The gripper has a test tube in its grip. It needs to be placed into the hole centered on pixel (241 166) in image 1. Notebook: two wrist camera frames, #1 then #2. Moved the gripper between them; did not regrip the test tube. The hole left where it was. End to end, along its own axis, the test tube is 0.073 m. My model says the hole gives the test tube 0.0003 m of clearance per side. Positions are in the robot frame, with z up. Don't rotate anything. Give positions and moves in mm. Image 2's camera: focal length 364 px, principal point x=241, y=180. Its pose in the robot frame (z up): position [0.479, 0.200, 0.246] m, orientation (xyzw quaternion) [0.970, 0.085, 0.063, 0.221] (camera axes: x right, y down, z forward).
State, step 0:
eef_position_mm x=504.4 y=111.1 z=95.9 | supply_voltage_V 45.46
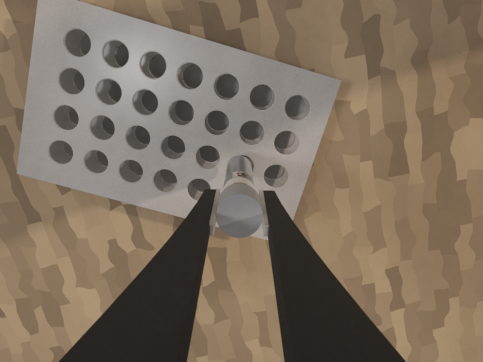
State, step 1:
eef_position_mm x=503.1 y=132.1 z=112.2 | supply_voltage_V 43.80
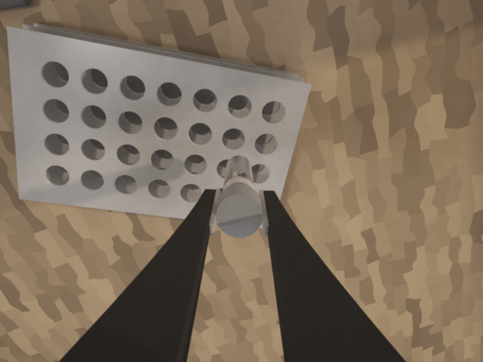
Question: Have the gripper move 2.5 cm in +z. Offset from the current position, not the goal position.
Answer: x=0.0 y=0.0 z=25.0
